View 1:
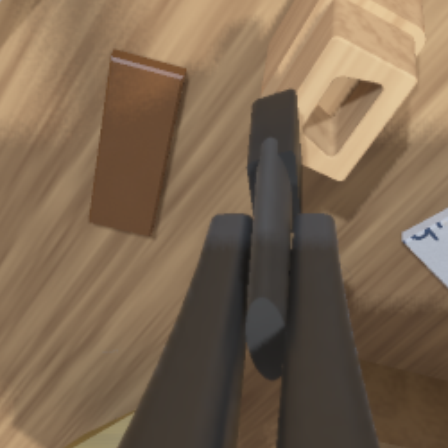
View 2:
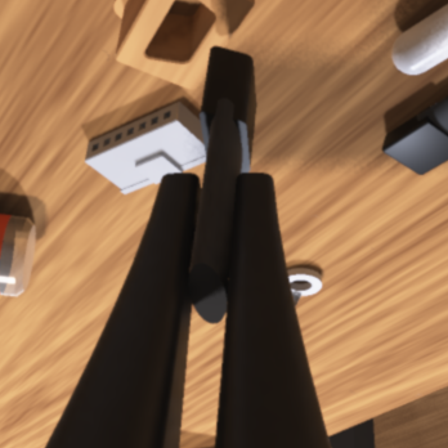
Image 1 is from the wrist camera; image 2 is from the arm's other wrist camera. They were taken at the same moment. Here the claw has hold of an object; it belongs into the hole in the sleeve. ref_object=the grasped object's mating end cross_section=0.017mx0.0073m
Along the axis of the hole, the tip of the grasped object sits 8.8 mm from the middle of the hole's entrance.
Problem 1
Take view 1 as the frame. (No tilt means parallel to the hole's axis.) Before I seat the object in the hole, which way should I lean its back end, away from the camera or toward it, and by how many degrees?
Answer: Toward the camera, by 2 degrees.

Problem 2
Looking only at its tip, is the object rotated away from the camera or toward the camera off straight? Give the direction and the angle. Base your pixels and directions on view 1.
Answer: Toward the camera, 2°

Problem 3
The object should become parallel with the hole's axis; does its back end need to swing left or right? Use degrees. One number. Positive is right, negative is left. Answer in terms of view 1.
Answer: -3

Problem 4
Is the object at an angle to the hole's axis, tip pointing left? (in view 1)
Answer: yes

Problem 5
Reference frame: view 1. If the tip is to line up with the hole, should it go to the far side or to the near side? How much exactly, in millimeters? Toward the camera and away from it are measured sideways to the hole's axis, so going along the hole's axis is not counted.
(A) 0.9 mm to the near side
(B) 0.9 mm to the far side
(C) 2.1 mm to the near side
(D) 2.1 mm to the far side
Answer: D

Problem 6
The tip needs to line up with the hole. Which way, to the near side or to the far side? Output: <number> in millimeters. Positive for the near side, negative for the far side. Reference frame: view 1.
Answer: -2.1

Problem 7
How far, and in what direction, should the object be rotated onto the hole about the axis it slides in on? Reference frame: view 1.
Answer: 31 degrees clockwise

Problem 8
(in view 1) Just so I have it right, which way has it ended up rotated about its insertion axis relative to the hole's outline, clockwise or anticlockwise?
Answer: Anticlockwise
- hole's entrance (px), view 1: (338, 115)
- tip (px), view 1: (277, 129)
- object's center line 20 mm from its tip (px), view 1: (273, 212)
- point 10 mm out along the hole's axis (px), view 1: (337, 149)
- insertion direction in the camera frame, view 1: [0.01, -0.71, 0.71]
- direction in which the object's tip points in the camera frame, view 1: [-0.03, -0.73, 0.68]
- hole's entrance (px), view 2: (182, 32)
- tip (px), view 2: (235, 80)
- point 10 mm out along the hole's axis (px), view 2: (177, 72)
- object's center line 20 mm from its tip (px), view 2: (224, 166)
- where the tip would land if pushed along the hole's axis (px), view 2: (237, 45)
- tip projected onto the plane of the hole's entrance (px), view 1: (281, 99)

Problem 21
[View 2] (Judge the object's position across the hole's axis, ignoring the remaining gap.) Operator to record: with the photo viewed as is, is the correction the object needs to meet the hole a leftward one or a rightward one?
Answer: Leftward

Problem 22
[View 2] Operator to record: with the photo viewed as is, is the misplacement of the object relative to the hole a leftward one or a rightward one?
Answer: Rightward
